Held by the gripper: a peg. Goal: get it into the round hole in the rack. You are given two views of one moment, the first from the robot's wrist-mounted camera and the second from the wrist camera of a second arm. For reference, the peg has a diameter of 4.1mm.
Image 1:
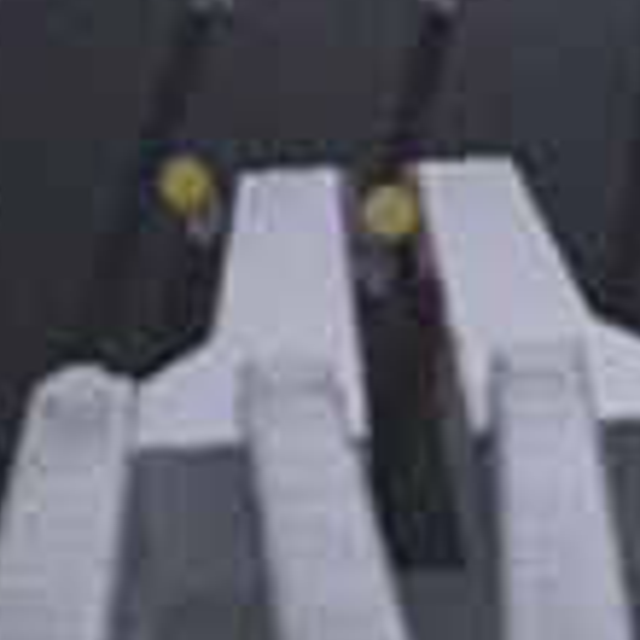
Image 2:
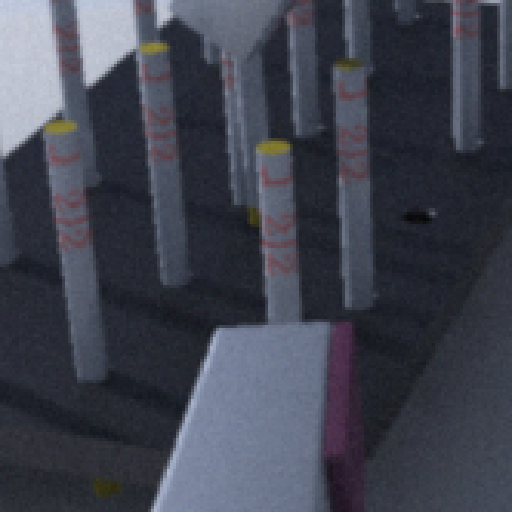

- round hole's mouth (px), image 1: (450, 470)
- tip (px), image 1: (367, 282)
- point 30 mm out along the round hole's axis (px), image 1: (479, 481)
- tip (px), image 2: (263, 220)
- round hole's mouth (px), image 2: (418, 216)
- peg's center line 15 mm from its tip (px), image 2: (254, 132)
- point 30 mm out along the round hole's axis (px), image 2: (413, 36)
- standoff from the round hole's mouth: 1 mm
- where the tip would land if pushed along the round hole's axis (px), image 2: (263, 228)
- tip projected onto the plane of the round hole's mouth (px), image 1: (366, 283)
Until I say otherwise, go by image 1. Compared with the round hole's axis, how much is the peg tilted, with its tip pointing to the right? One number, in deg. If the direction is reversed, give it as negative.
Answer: 0
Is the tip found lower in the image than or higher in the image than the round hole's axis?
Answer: higher
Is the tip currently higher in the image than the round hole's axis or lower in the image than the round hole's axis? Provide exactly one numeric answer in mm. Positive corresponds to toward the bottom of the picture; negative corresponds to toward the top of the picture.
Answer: -22
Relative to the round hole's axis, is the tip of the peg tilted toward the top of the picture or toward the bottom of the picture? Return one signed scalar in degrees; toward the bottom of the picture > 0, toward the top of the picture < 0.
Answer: 1
